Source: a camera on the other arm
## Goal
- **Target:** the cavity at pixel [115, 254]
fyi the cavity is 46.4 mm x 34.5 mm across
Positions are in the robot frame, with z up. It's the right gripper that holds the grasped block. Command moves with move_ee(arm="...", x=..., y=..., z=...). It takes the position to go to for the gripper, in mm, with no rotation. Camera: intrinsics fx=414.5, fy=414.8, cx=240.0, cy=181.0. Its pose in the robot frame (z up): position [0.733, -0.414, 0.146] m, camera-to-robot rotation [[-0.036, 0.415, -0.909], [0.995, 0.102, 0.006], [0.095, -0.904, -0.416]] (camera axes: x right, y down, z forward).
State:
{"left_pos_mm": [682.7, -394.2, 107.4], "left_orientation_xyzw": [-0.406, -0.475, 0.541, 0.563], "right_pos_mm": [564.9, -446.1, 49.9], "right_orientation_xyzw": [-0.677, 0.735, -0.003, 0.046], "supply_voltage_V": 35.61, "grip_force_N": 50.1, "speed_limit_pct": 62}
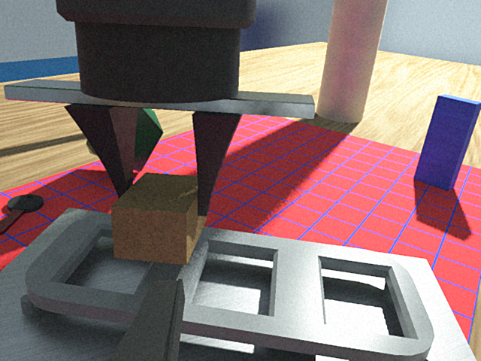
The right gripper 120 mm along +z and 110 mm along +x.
move_ee(arm="right", x=674.9, y=-446.1, z=169.9)
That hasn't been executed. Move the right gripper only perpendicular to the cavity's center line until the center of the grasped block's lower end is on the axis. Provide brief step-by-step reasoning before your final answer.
Now at [564.9, -446.1, 49.9]
Move by [0.0, -23.7, 0.0]
x: 564.9 + 0.0 = 564.9
y: -446.1 - 23.7 = -469.8
z: 49.9 + 0.0 = 49.9
So: move_ee(arm="right", x=564.9, y=-469.8, z=49.9)
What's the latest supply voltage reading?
35.61 V
